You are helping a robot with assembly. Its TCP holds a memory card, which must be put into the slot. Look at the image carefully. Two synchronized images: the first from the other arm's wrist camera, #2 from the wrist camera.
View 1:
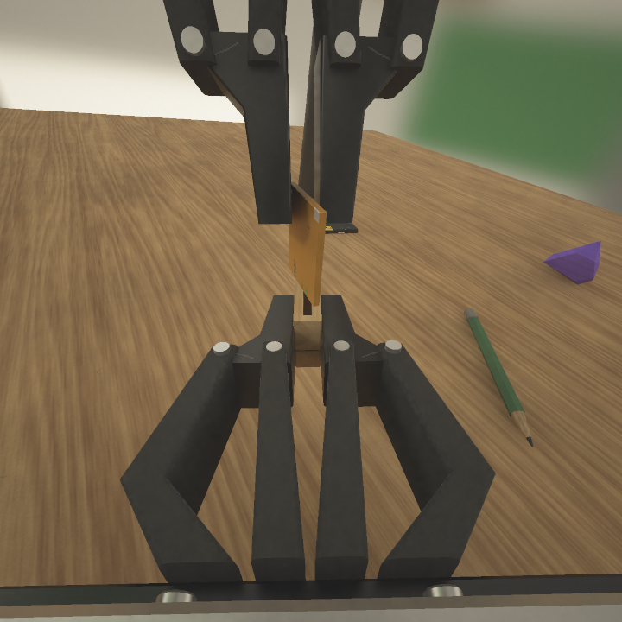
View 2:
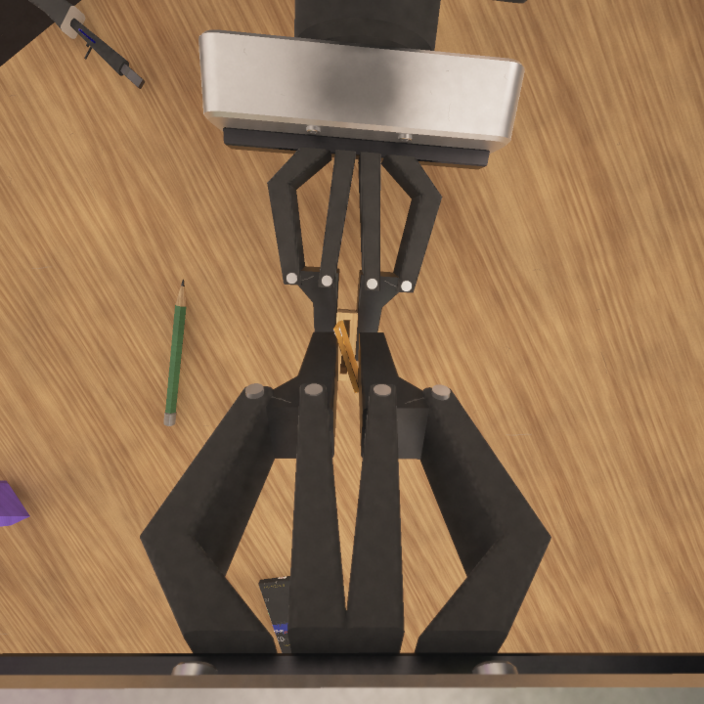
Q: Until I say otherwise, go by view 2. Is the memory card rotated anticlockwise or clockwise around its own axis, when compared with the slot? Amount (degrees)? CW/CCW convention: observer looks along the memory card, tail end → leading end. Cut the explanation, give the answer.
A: anticlockwise, 22°
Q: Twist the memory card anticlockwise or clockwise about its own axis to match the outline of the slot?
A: clockwise
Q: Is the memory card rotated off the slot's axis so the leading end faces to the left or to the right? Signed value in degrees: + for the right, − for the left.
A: 2
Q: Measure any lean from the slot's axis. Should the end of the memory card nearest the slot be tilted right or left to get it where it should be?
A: left
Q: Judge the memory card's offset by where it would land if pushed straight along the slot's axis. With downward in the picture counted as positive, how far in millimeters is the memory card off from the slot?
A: -1 mm
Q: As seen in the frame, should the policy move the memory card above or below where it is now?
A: Below
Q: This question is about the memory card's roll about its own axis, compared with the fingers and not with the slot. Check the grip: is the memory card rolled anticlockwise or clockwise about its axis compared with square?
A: anticlockwise
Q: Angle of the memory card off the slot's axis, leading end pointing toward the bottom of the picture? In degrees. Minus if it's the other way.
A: 1
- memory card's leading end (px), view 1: (303, 285)
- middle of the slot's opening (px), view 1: (307, 292)
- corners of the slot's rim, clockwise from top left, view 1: (303, 274), (310, 274), (311, 314), (303, 314)
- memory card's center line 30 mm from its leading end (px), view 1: (305, 202)
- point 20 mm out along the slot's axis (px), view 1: (306, 243)
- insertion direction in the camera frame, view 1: [0.00, 0.77, 0.64]
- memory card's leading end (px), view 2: (348, 346)
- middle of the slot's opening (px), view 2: (345, 347)
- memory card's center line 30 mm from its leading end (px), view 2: (347, 359)
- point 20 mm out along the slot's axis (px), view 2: (345, 356)
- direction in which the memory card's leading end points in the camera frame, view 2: [0.01, -0.17, 0.98]
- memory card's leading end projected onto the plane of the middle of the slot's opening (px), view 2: (348, 344)
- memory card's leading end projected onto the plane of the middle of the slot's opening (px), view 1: (303, 294)
